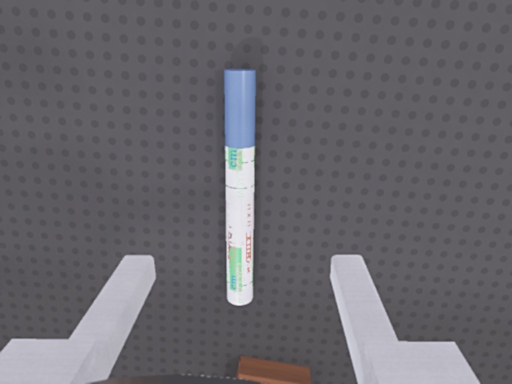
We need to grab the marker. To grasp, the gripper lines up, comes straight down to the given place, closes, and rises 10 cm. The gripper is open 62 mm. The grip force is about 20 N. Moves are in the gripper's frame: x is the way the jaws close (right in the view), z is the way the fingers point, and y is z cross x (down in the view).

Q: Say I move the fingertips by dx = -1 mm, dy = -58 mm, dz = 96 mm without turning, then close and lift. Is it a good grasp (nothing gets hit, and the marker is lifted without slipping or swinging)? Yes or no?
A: Yes

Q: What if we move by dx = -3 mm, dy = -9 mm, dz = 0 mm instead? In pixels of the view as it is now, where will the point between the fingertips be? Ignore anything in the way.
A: (233, 242)

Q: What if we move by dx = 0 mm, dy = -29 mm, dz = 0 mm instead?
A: (239, 190)

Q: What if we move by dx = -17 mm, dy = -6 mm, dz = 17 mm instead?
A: (201, 230)

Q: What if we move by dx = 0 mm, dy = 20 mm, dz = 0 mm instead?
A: (243, 313)
